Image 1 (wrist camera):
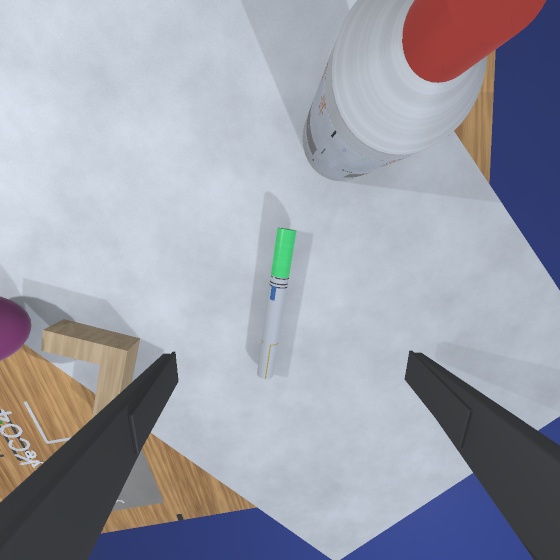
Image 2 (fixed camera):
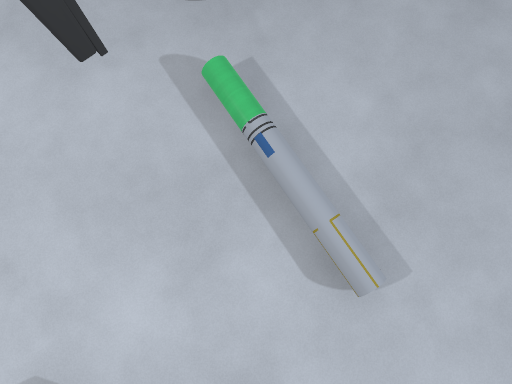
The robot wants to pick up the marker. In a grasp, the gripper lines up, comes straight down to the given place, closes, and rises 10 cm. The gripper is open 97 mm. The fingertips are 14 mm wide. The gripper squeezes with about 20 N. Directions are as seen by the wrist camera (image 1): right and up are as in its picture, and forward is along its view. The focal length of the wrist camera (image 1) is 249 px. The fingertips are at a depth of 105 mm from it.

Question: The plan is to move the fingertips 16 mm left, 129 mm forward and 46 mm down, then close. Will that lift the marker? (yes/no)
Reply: no

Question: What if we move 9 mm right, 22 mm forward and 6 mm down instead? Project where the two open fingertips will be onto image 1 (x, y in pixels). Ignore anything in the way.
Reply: [213, 364] and [403, 363]

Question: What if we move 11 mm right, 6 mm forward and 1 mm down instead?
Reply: [207, 362] and [422, 361]

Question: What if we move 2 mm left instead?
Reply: [172, 366] and [401, 364]

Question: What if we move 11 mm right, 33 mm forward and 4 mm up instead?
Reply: [221, 339] and [395, 338]
